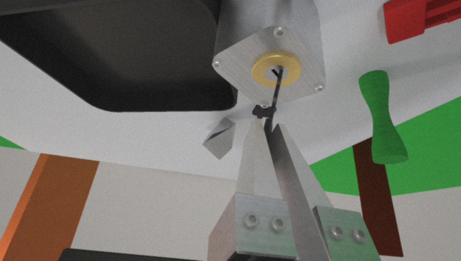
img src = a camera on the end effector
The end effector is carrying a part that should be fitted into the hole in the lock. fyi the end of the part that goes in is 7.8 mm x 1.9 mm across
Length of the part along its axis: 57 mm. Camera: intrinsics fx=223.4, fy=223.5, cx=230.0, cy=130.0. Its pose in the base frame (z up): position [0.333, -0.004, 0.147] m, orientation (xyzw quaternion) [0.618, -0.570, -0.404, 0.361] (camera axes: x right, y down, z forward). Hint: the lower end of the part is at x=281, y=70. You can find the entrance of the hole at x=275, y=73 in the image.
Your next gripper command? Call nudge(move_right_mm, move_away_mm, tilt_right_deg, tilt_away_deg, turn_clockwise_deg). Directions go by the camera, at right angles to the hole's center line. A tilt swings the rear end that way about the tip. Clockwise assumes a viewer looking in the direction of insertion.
nudge(-3.1, 2.9, 12, -12, -31)

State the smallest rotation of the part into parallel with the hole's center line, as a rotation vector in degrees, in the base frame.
[9, 14, 0]

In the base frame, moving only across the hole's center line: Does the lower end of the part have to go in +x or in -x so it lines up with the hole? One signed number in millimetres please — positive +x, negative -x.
-3.5

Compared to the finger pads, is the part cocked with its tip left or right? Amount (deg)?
right, 4°

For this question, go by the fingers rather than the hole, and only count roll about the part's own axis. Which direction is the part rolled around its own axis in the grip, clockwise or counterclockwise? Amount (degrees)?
counterclockwise, 24°

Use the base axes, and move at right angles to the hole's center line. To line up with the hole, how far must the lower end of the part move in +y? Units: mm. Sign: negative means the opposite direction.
+2.4

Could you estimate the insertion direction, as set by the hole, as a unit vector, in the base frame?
[0.00, 0.00, -1.00]

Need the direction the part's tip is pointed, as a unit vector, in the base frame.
[0.25, -0.15, -0.96]

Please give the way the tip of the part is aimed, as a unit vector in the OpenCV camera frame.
[0.24, -0.96, 0.17]

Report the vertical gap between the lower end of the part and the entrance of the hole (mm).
0.6 mm

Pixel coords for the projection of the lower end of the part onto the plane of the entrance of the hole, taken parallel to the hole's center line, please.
x=281, y=69

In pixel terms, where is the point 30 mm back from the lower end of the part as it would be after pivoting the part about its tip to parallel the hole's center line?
x=281, y=118

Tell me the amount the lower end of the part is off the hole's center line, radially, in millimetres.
4.2 mm
